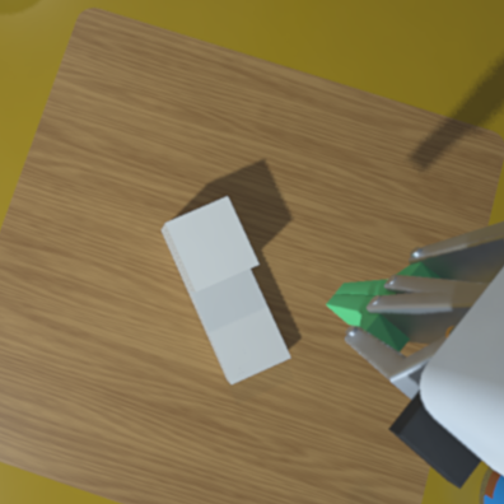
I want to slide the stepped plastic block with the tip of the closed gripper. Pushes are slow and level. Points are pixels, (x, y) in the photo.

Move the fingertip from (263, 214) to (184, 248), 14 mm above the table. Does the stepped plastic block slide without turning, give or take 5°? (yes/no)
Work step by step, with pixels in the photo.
In the photo, it goes mostly left.
The center of mass is at (217, 272).
The push's line passes above the center of mass.
Pushing left, above the center of mass, turns it counterclockwise.
Answer: no
